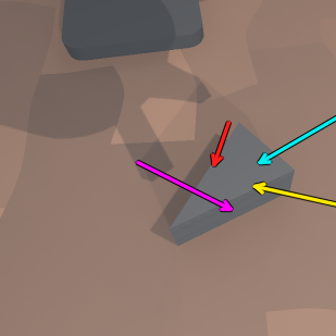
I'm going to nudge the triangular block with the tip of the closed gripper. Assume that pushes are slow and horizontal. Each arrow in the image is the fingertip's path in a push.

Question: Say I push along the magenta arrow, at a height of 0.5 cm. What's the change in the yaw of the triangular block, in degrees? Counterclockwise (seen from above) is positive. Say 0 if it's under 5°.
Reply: 43
